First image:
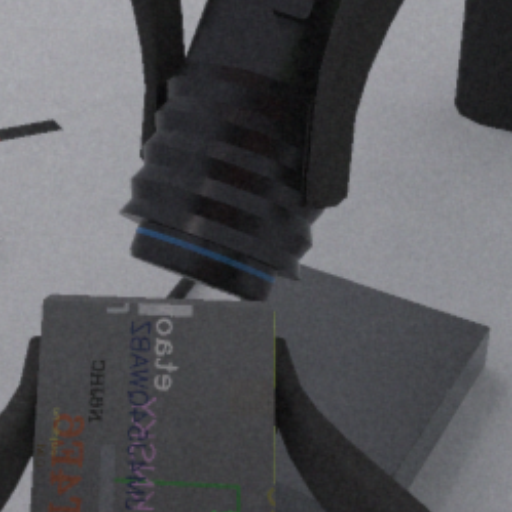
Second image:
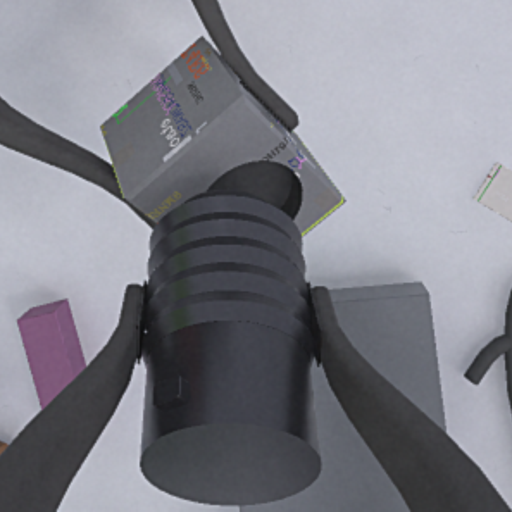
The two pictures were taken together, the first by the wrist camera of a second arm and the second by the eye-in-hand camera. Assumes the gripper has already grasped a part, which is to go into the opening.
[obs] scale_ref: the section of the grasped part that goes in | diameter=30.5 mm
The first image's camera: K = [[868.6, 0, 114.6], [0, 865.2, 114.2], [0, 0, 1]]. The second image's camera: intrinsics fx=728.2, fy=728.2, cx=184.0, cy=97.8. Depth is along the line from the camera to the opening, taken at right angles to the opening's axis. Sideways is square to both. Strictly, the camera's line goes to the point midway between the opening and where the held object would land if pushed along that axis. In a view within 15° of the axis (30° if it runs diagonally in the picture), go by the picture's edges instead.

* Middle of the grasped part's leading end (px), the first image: [195, 280]
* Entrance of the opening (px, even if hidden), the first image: [159, 307]
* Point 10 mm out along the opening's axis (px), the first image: [160, 260]
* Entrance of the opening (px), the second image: [250, 207]
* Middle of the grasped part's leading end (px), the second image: [225, 226]
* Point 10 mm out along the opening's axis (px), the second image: [263, 229]
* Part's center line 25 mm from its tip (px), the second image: [226, 304]
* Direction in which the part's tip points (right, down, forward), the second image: [0.03, -0.63, 0.77]
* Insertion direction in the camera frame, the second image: [-0.27, -0.49, 0.83]
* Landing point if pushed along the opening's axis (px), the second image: [219, 213]
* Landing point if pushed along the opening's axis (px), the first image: [195, 306]

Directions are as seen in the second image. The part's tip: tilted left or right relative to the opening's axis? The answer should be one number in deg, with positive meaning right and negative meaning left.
19

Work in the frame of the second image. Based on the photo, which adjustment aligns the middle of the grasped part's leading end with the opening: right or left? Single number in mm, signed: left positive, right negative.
-8.7

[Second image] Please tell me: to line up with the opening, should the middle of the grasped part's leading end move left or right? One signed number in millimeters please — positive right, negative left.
8.7

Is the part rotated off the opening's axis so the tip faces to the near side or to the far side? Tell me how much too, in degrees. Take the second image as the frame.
1° to the near side
